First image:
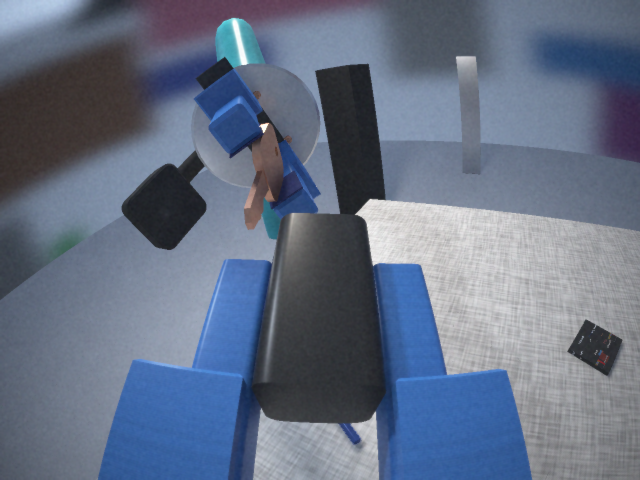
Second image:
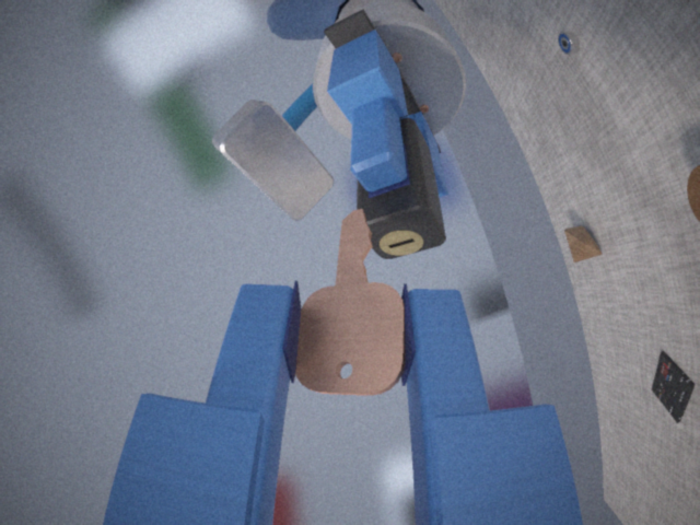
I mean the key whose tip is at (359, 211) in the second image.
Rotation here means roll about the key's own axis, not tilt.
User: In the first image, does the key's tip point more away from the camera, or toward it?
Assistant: Toward

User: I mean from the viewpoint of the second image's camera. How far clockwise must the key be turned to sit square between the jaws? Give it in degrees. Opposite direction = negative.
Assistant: 21.1
